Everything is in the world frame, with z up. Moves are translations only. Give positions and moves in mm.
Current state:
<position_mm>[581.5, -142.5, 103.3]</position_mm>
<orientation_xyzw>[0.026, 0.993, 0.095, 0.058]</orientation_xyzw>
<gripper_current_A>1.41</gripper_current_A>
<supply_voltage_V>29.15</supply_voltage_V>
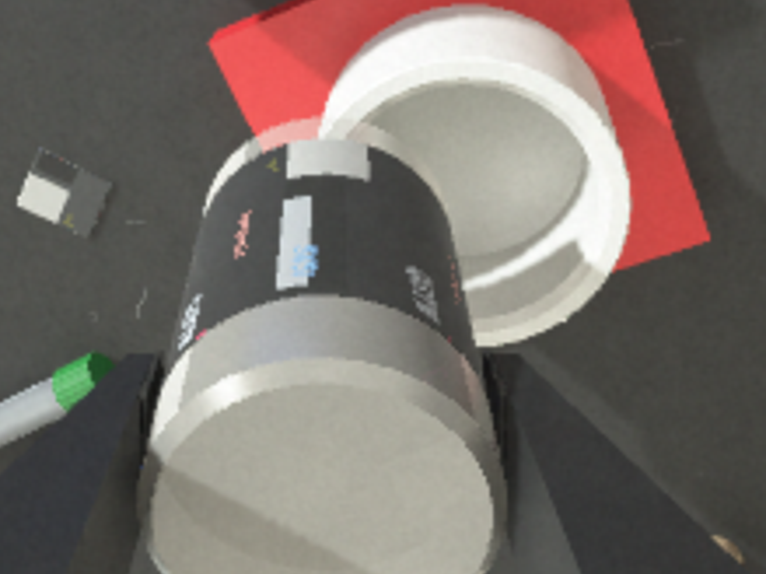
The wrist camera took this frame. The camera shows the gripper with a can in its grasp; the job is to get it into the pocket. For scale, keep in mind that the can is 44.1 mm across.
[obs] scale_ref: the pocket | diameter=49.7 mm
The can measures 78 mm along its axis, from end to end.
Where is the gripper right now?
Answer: [581.5, -142.5, 103.3]
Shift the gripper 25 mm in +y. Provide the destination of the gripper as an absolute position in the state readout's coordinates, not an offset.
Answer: [581.5, -117.5, 103.3]
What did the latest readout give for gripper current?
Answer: 1.41 A
